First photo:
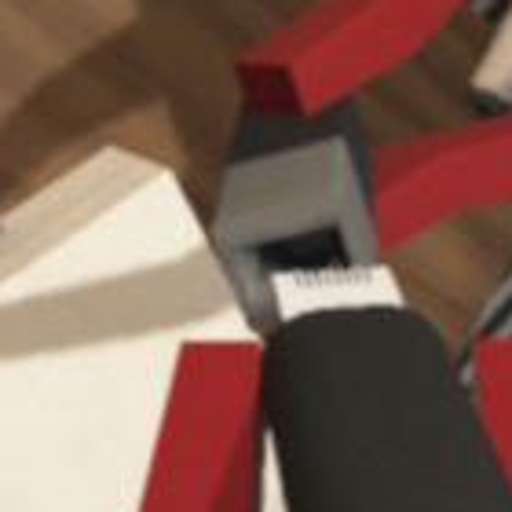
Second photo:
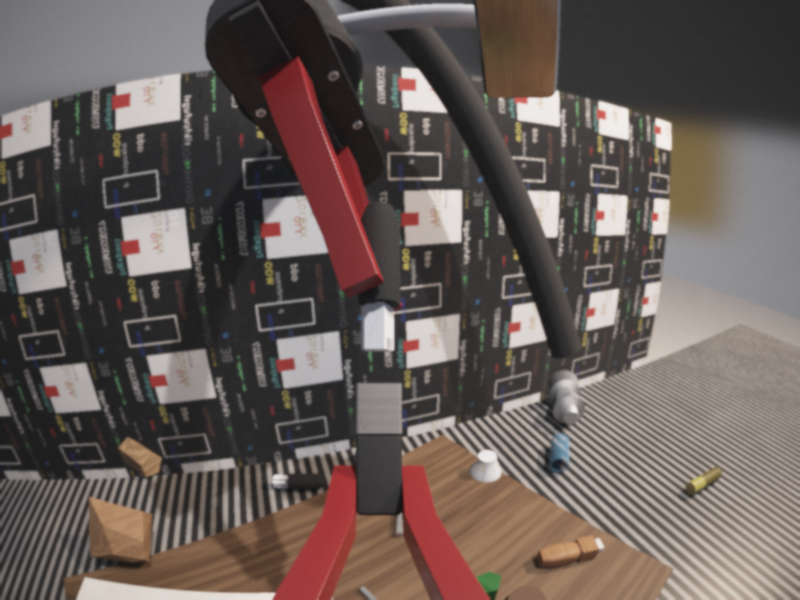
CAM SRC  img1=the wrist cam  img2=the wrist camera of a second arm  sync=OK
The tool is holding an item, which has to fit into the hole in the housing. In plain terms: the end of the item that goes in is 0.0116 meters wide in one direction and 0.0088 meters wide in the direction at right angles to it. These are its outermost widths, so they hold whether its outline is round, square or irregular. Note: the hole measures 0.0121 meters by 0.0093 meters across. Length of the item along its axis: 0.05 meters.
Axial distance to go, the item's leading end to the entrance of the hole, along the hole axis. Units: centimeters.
1.15 cm
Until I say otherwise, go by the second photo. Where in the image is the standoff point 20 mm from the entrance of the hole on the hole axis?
(378, 328)
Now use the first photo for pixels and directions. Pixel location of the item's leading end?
(330, 299)
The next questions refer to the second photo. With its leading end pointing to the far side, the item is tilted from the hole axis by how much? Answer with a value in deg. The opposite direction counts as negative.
8.8
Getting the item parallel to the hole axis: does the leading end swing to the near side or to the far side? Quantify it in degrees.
near side, 8.8°
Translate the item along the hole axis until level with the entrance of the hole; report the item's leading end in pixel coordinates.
(379, 384)
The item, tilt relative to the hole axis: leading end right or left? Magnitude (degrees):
right, 0.2°
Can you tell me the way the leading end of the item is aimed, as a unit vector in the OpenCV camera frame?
[0.00, 0.98, -0.18]
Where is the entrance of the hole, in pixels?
(378, 386)
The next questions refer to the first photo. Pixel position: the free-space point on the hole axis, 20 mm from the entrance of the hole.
(286, 351)
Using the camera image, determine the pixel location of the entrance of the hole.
(294, 264)
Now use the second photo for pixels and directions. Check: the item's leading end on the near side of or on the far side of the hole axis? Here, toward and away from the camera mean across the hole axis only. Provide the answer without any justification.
near side
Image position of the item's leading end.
(379, 350)
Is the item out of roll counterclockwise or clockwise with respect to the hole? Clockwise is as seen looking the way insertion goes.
clockwise
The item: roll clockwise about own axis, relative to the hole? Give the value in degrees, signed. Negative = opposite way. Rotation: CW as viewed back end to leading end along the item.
16.3
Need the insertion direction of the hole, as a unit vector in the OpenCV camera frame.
[0.01, 0.95, -0.33]
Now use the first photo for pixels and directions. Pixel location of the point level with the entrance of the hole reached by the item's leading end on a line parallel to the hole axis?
(332, 252)
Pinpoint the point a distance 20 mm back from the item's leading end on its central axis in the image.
(360, 389)
